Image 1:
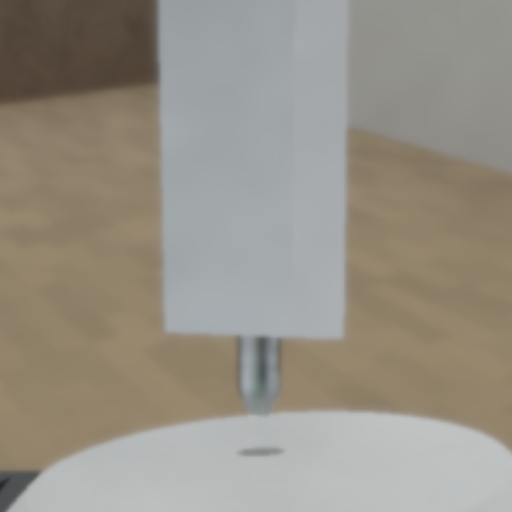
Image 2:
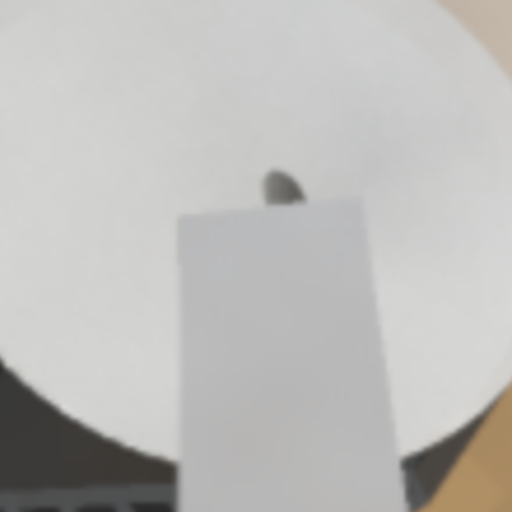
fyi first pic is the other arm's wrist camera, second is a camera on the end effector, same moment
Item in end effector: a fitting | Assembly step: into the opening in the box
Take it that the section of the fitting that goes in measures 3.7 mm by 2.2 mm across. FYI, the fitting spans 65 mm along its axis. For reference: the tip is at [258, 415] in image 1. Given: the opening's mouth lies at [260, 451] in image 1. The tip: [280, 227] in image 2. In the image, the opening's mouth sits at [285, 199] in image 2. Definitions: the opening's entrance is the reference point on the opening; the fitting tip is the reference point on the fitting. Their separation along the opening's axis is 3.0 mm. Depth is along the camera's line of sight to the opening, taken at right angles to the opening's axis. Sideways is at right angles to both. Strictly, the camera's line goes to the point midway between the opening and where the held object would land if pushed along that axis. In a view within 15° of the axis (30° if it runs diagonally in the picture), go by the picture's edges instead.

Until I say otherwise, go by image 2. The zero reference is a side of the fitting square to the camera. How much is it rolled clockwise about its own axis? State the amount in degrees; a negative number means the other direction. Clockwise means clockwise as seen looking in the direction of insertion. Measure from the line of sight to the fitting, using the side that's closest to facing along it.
-5

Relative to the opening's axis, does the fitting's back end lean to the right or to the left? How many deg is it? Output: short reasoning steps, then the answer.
Tip at [280, 227]
20 mm back along its center line: [297, 431]
If it were straight, that would be at [232, 432]
The difference has a component of 62.8 px to the right
At about 19.92 px/mm, that's 62.8 / 19.92 = 3.2 mm
Its back end leans asin(3.2 / 20) = 9° that way, so its tip points to the left
=> Right, 9°

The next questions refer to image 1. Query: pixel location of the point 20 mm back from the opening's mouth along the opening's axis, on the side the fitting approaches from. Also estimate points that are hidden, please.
[237, 191]

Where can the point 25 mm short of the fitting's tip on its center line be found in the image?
[258, 82]

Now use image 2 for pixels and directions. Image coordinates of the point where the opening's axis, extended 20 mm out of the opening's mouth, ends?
[239, 395]

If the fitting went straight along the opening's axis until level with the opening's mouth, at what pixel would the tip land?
[286, 200]

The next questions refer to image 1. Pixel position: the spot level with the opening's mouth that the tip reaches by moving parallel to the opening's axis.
[262, 451]

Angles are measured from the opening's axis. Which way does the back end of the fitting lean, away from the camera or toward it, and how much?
Away from the camera, 8 degrees.
